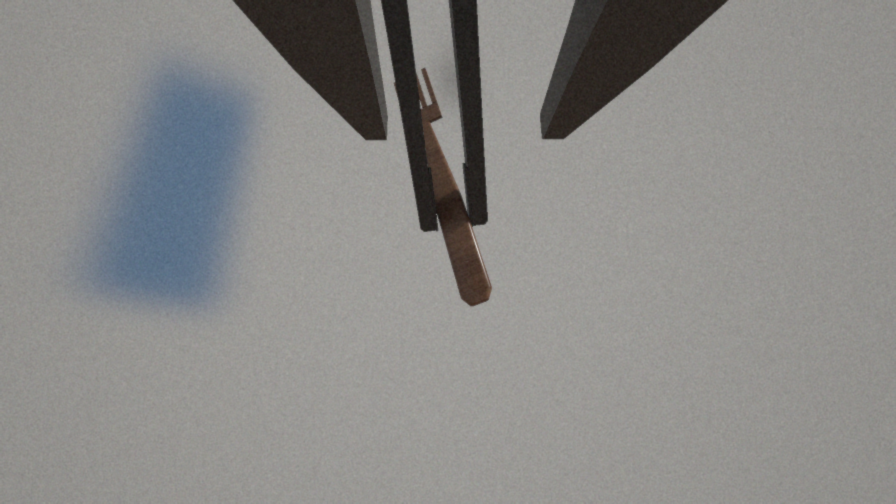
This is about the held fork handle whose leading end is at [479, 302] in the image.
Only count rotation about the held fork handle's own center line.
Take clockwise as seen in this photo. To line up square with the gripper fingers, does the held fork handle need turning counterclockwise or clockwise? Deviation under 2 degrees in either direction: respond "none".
Clockwise
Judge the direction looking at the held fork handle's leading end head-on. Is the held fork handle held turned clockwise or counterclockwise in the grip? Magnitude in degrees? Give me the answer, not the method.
Counterclockwise, 17 degrees
